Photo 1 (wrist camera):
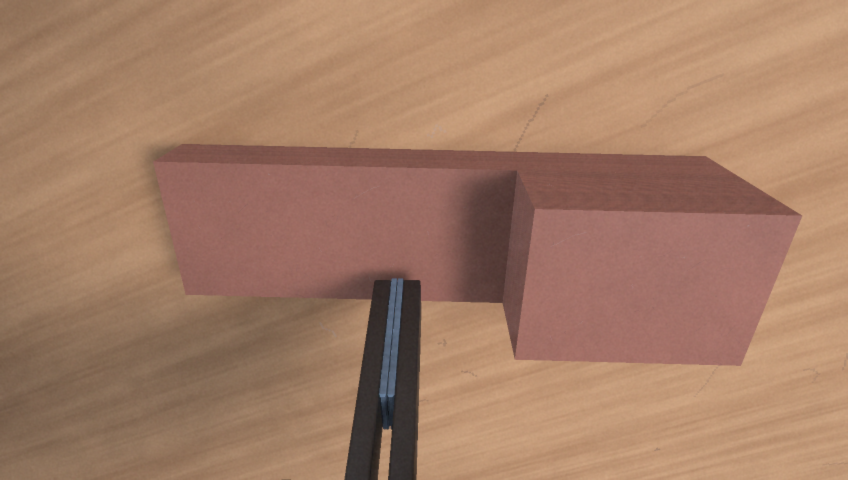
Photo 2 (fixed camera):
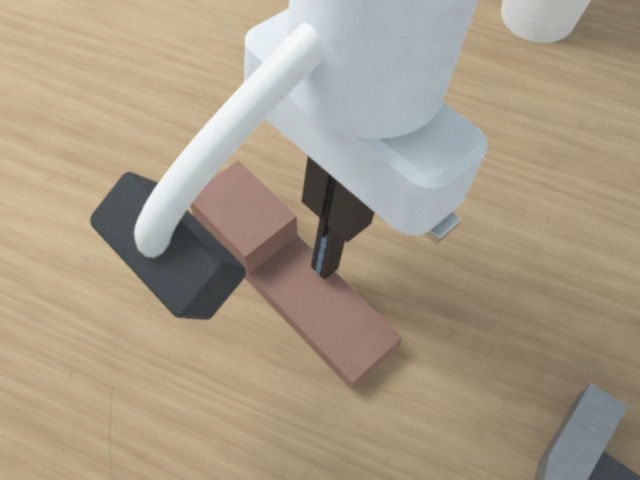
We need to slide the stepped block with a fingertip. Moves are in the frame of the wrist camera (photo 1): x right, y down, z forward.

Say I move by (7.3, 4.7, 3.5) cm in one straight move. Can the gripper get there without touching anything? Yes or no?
Yes

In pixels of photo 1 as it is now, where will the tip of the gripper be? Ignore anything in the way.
(617, 421)
